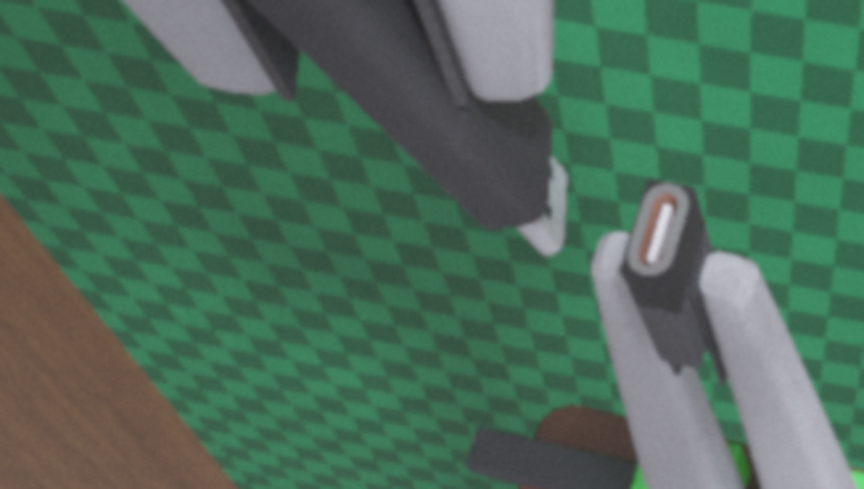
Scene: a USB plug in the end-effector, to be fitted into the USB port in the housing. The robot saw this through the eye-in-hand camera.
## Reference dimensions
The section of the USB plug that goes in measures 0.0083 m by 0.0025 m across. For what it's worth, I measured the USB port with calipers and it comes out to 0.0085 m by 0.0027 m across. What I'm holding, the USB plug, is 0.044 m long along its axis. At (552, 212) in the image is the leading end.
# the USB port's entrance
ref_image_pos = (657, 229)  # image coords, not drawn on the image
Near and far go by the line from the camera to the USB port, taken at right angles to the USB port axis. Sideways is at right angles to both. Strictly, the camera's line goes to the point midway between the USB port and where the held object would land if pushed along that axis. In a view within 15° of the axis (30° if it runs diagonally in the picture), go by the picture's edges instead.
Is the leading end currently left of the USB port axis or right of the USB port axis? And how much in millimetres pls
8.6 mm left

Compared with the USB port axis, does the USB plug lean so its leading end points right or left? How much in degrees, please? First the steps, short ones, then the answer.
Leading end at (552, 212)
20 mm back along its center line: (434, 81)
If it were straight, that would be at (482, 72)
The difference has a component of 47.4 px left
At about 13.82 px/mm, that's 47.4 / 13.82 = 3.4 mm
Its tail end leans asin(3.4 / 20) = 10° that way, so its leading end points right
Answer: 10° right

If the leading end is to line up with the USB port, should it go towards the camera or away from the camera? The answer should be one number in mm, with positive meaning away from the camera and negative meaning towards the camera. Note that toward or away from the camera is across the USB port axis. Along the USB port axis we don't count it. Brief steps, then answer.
Leading end at (552, 212), USB port at (657, 229)
Gap along the axis ≈ 22.3 mm
Pushed straight in, it lands at (607, 319)
Its miss has a component of 63.4 px towards the camera
Scale that way ≈ 8.65 px/mm
Offset = 63.4 / 8.65 = 7.3 mm
Answer: 7.3

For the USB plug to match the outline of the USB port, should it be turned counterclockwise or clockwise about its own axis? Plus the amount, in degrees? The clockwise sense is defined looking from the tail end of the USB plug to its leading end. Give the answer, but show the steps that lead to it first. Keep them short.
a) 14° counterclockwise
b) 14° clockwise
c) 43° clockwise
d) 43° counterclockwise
Across its leading end, its midline runs from (539, 213) to (566, 210)
Matched to the USB port, that would run from (540, 210) to (565, 213)
So it's rolled about 14° counterclockwise
Answer: b
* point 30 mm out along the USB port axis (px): (594, 52)
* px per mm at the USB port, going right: 9.4
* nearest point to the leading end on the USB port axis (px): (614, 106)
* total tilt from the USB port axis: 10°
